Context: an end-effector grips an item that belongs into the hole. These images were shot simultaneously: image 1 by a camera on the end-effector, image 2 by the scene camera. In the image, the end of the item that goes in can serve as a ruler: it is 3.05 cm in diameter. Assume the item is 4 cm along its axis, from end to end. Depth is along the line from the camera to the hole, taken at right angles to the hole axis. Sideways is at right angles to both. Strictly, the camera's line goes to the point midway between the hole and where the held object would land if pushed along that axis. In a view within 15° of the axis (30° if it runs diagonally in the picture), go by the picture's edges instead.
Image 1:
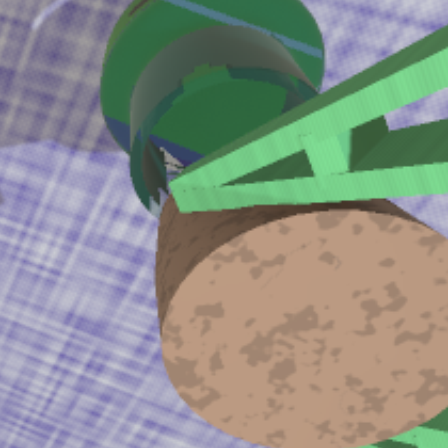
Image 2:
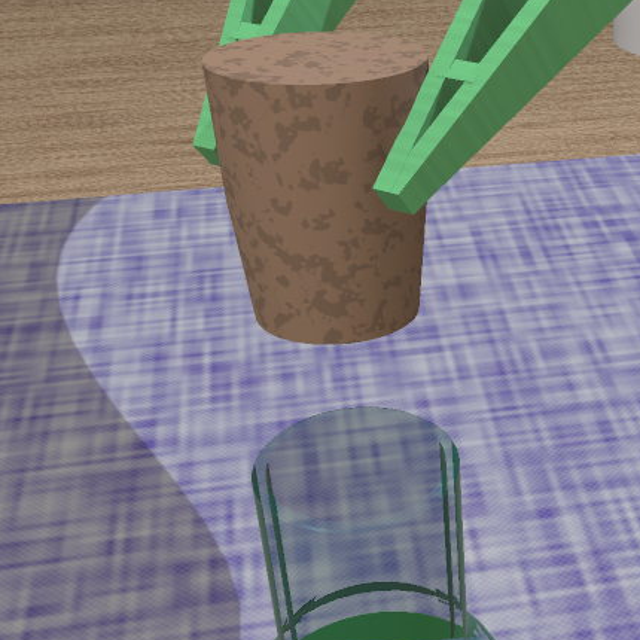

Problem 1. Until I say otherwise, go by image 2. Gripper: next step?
Tilt the item's rear end 6° toward the viewer, pivoting on its leading end. Then push it straight in.
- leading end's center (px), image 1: (244, 224)
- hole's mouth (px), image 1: (227, 158)
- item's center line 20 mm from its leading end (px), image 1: (273, 272)
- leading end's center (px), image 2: (338, 309)
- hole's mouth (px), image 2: (356, 464)
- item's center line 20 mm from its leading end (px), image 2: (328, 190)
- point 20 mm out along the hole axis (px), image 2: (346, 369)
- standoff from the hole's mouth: 32 mm
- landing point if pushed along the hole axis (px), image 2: (355, 465)
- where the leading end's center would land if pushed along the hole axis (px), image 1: (225, 159)
